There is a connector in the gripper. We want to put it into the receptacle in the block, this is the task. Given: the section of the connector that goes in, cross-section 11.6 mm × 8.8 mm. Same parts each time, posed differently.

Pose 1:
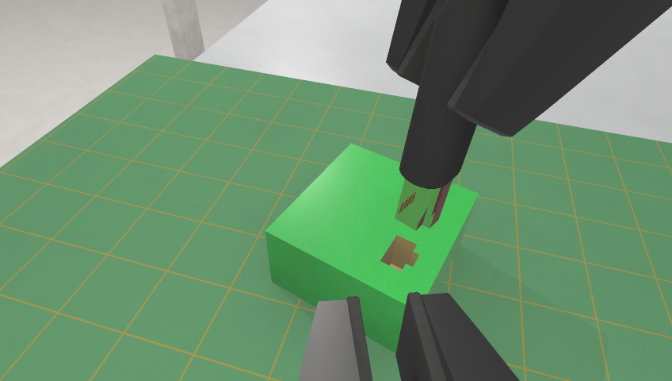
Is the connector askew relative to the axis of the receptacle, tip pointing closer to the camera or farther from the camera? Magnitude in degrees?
6 degrees closer

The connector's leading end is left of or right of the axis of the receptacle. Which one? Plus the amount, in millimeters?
2.2 mm right

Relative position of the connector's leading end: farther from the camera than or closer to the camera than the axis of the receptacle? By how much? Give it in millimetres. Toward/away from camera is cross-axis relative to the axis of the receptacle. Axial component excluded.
0.6 mm closer

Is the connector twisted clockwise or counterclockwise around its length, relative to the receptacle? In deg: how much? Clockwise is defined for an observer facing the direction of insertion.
8 degrees clockwise

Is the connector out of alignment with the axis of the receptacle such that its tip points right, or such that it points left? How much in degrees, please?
2 degrees left

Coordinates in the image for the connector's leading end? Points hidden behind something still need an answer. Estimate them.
(416, 214)

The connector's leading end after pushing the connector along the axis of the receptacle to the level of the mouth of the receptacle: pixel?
(405, 256)

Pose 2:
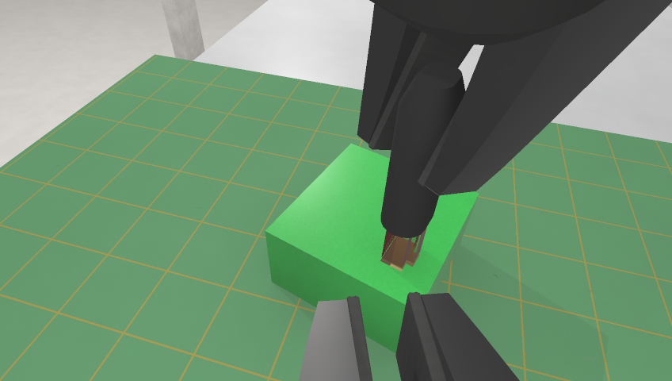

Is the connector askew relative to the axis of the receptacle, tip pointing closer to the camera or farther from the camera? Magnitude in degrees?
0 degrees

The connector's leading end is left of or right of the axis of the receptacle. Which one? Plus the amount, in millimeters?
0.0 mm

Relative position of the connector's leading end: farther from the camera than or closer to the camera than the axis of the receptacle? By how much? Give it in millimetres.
0.1 mm closer

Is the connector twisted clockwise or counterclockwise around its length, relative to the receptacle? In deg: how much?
0 degrees

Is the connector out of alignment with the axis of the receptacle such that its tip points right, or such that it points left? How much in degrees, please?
0 degrees

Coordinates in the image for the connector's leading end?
(399, 249)

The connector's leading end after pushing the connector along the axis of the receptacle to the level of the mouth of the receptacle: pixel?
(399, 252)

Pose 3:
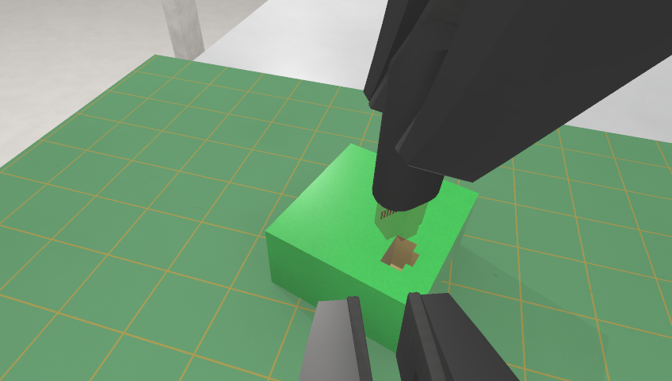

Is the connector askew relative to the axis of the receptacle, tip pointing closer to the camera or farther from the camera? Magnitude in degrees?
6 degrees farther

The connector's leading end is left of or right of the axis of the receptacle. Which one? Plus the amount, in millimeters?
2.1 mm left

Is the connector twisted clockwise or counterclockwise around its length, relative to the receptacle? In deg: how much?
30 degrees clockwise

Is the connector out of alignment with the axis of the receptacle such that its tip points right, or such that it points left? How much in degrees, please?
1 degree left

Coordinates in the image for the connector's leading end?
(397, 223)

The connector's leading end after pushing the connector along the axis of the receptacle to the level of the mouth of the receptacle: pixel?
(391, 251)

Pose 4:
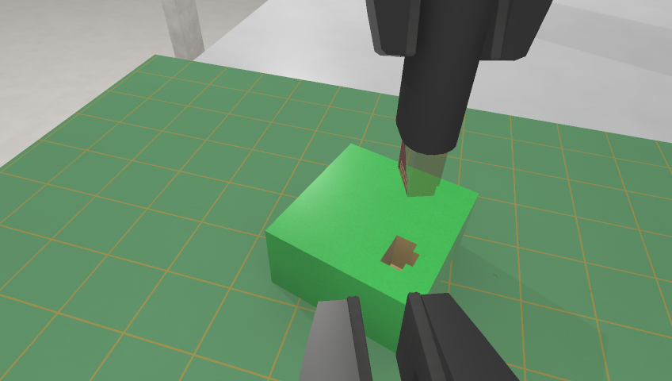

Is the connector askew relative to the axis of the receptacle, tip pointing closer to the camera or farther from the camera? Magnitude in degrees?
0 degrees

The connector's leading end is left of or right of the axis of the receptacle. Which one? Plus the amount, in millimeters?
0.0 mm

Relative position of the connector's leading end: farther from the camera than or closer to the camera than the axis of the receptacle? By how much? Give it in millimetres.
0.1 mm farther

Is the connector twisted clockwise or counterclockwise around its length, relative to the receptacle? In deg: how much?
37 degrees counterclockwise

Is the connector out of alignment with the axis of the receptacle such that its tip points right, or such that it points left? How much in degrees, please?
1 degree right

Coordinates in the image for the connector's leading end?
(415, 181)

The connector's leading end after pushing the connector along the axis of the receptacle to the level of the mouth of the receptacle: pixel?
(399, 252)
